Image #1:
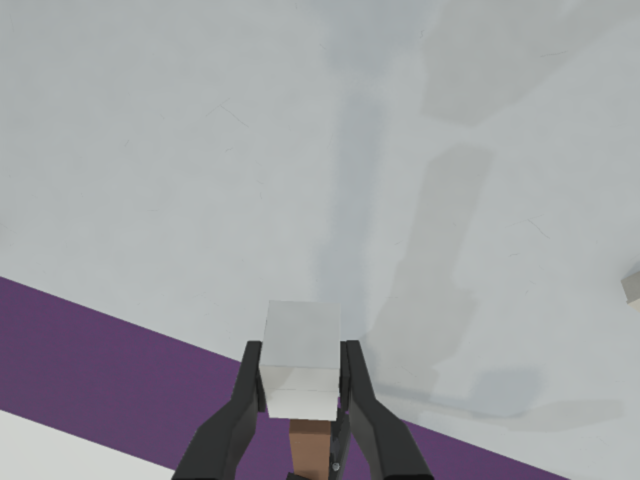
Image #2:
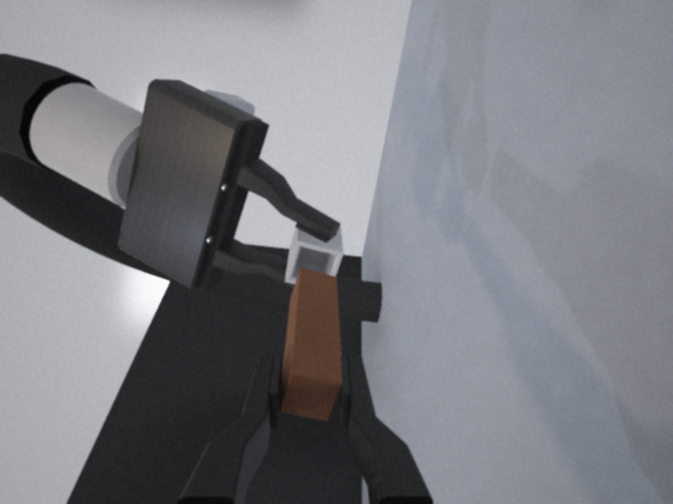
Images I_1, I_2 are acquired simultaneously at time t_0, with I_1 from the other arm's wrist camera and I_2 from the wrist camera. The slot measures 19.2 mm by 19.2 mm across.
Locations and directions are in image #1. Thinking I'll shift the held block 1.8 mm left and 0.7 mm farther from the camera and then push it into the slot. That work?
Yes. It's already straight, so go ahead.

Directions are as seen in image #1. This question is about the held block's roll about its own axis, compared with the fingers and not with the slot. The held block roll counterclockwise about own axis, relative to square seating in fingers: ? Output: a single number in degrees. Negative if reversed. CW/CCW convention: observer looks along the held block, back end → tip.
-15.0
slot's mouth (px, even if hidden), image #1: [305, 387]
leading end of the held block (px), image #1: [310, 412]
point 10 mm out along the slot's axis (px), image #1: [305, 397]
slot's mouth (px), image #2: [313, 267]
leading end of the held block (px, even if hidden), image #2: [313, 286]
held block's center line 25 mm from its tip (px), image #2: [312, 316]
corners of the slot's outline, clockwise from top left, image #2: [301, 247], [336, 256], [326, 286], [291, 278]
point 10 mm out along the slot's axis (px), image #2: [313, 276]
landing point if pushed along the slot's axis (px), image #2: [313, 264]
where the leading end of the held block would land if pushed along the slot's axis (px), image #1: [309, 388]
